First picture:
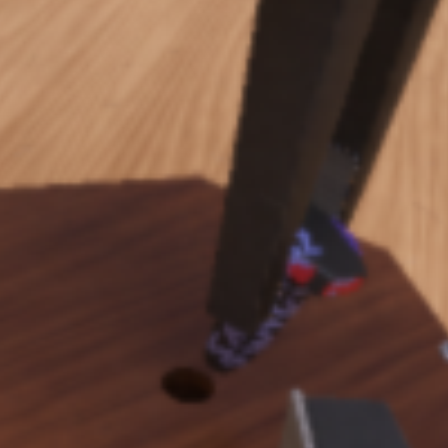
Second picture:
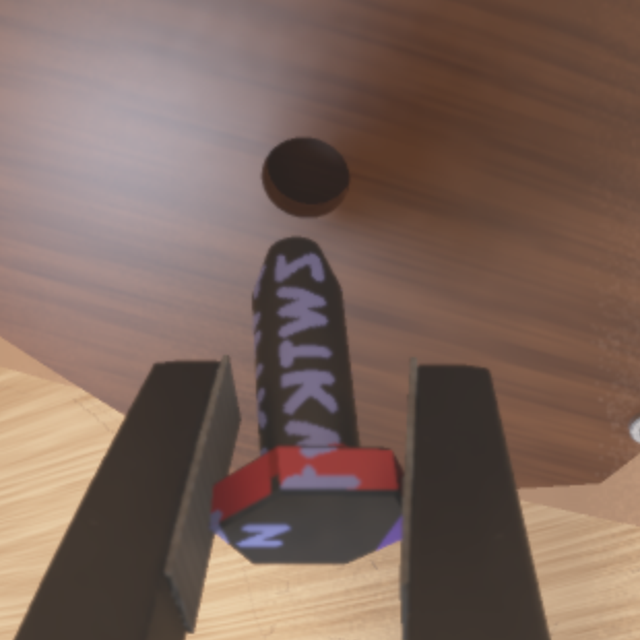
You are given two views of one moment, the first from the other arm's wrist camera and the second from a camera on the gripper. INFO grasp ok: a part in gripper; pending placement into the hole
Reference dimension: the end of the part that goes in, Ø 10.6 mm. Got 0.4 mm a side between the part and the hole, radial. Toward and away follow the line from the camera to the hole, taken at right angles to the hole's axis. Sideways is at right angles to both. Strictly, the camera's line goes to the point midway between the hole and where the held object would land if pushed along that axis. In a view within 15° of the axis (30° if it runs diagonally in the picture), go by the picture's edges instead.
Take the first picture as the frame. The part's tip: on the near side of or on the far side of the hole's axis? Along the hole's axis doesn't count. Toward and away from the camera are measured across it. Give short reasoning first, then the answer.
The first picture: tip at (217, 360), hole at (187, 385)
The second picture: tip at (294, 254), hole at (305, 178)
Let g be the gap along the axis, d the offset away from the first picture's camera, and s the offset to the right in the first picture
s ≈ 4.9 mm
In the first picture it looks 5.8 mm out along the axis: 0.77 g + 0.64 d - 0.01 s = 5.8
In the second picture it looks 9.1 mm out along the axis: 0.43 g - 0.65 d + 0.62 s = 9.1
Solving: g = 9.9 mm, d = -2.8 mm
Answer: Near side
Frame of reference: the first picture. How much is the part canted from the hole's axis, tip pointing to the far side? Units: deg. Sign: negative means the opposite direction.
1
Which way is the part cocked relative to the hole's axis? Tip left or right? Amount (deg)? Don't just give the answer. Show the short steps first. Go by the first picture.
Tip at (217, 360)
30 mm back along its center line: (303, 258)
If it were straight, that would be at (240, 233)
The difference has a component of 66.7 px right
At about 5.49 px/mm, that's 66.7 / 5.49 = 12.1 mm
Its back end leans asin(12.1 / 30) = 24° that way, so its tip points left
Answer: Left, 24 degrees
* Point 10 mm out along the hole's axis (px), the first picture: (194, 347)
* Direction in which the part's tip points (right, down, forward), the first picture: [-0.45, 0.60, 0.66]
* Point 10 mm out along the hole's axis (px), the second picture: (293, 213)
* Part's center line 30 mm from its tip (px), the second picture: (313, 482)
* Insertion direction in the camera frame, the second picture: [-0.01, -0.59, 0.80]
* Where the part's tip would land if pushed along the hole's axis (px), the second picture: (305, 217)
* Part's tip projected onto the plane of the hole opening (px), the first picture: (209, 398)
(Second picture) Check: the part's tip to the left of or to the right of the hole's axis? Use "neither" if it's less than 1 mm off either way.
Right
